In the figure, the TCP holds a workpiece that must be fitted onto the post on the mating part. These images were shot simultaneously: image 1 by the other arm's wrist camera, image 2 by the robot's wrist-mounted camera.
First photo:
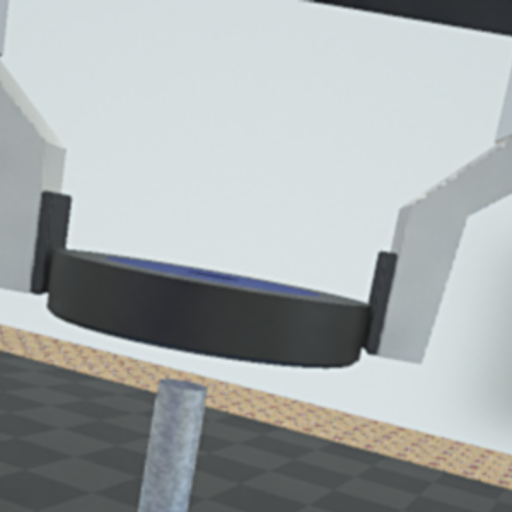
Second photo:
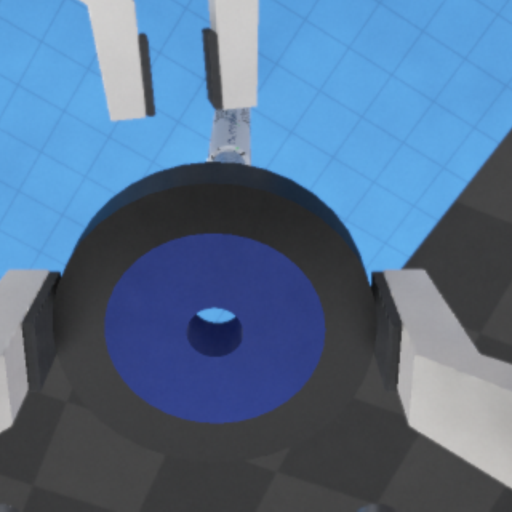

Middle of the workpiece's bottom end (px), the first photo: (204, 334)
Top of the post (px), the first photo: (183, 384)
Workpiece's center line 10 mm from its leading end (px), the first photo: (214, 277)
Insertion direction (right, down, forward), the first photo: [-0.17, 0.97, 0.20]
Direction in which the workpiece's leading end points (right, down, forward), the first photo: [-0.17, 0.97, 0.20]
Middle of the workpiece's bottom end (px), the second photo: (217, 299)
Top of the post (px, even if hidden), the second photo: (224, 228)
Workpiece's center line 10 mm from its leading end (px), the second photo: (214, 332)
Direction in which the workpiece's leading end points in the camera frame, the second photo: [0.00, -0.31, 0.95]
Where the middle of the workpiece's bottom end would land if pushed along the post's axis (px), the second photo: (218, 278)
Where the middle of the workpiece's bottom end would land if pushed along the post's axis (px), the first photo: (197, 376)
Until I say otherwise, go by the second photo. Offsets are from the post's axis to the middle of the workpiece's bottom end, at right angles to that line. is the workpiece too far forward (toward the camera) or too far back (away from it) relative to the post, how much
too far back, 10.6 mm
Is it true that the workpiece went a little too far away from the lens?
Yes
